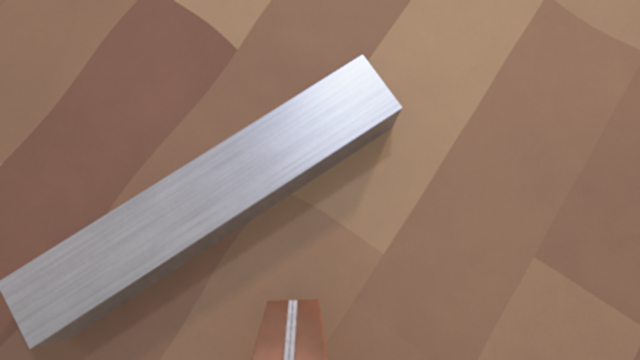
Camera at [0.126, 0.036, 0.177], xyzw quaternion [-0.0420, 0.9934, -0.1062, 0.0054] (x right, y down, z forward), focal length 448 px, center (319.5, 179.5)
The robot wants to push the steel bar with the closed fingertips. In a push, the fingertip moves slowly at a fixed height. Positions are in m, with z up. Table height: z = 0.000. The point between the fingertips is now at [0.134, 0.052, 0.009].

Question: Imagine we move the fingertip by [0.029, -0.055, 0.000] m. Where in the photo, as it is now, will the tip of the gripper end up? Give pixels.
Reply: [233, 166]

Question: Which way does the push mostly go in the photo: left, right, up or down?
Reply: up

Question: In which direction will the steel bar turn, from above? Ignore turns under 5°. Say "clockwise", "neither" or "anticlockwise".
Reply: anticlockwise

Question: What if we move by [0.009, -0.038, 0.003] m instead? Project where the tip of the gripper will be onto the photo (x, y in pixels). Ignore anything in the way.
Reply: [279, 214]

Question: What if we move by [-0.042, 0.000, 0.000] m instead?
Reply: [412, 331]
